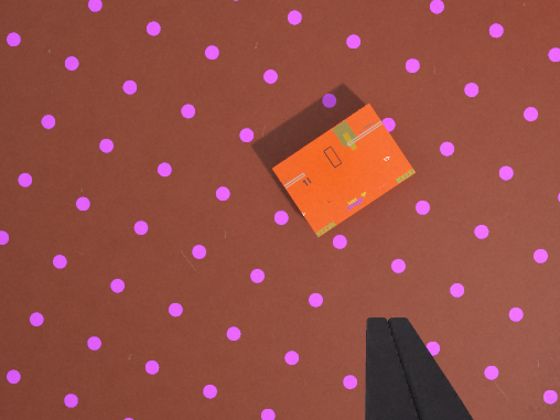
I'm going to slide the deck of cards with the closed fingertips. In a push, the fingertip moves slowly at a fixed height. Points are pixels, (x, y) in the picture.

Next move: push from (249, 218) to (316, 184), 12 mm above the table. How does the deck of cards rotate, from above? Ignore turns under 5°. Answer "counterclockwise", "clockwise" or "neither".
neither
